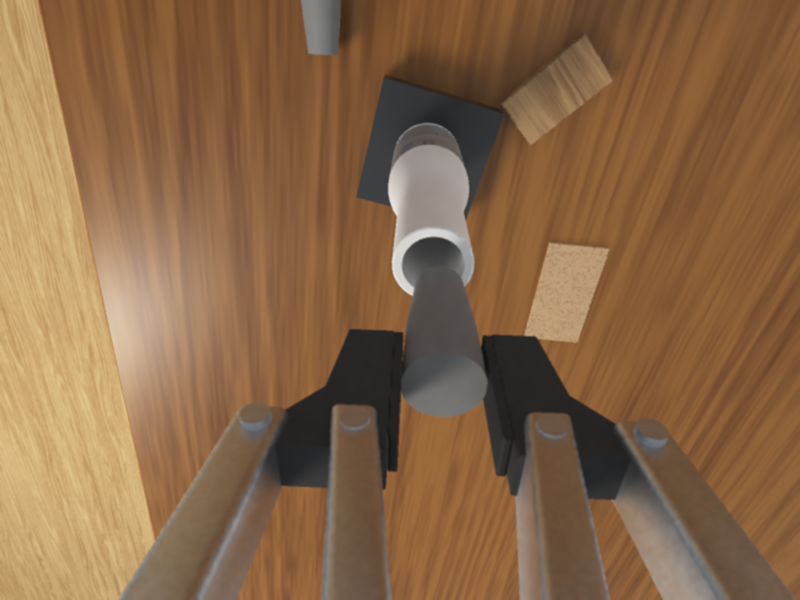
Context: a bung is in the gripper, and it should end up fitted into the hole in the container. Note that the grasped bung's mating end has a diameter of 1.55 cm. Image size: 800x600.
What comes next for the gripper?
Swing the bung's rear end 3 degrees toward the viewer, pivoting on its tip. Shift the bung 1.1 mm to the left and 4.2 mm toward the viewer. Then slide it straight in.
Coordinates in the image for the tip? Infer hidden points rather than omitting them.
[439, 288]
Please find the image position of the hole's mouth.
[433, 265]
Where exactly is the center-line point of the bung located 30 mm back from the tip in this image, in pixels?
[443, 368]
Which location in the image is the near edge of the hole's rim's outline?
[431, 236]
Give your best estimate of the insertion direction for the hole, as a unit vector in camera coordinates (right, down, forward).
[0.03, -0.51, 0.86]
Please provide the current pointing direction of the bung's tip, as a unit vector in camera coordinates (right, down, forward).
[0.04, -0.55, 0.84]
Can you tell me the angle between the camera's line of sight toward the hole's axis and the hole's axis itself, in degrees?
27 degrees
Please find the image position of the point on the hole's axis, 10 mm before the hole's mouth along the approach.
[434, 284]
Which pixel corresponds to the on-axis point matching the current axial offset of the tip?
[433, 273]
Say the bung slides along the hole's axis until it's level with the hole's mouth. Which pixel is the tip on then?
[438, 280]
